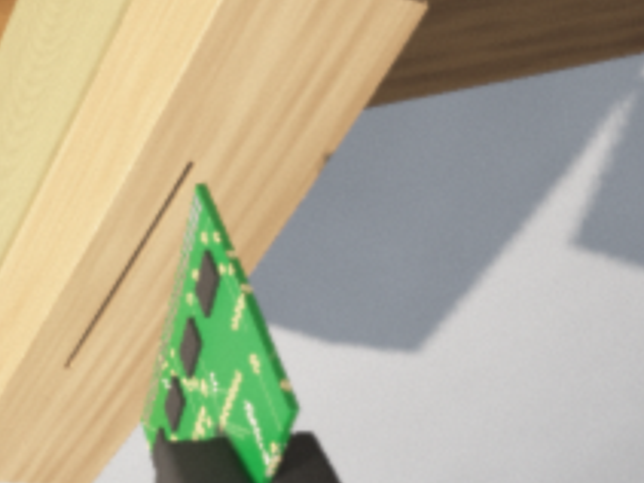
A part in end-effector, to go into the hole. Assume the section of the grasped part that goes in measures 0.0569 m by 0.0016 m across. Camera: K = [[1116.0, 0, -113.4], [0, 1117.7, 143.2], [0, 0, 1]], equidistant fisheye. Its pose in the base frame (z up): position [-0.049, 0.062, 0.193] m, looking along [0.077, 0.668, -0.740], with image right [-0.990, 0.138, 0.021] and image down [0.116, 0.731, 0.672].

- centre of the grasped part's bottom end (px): (170, 313)
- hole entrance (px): (125, 275)
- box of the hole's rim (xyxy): [63, 163, 198, 367]
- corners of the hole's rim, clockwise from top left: (188, 163), (198, 165), (72, 367), (63, 366)
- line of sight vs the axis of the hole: 51°
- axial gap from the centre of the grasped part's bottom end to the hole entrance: 17.2 mm
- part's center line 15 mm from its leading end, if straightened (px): (188, 388)
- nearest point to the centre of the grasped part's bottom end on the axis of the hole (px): (142, 351)
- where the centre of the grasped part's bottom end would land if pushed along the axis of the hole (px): (151, 236)
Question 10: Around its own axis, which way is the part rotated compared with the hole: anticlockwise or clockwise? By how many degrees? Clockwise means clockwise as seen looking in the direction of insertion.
16° anticlockwise
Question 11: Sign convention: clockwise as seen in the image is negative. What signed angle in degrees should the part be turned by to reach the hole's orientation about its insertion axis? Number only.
-16
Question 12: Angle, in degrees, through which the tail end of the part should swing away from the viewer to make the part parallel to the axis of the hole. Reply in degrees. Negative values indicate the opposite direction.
+2
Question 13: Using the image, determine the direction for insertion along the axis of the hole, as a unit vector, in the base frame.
[0.00, 0.00, -1.00]
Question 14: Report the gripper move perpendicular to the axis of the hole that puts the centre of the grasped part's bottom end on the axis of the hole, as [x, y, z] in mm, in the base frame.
[4.4, 9.6, 0.0]
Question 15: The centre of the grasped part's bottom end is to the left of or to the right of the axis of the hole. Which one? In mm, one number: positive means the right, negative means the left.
+6.0
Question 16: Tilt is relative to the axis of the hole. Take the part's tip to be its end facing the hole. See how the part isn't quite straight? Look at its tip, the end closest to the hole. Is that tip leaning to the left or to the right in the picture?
Left
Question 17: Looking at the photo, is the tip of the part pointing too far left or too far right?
It's pointing too far left.
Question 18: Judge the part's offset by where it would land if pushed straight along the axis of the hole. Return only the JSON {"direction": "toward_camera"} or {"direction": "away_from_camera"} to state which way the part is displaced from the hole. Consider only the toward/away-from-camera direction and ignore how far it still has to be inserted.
{"direction": "toward_camera"}
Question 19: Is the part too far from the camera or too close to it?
Too close to the camera, by 8.6 mm.
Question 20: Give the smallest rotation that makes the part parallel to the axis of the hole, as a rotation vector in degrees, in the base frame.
[-3, 4, 0]
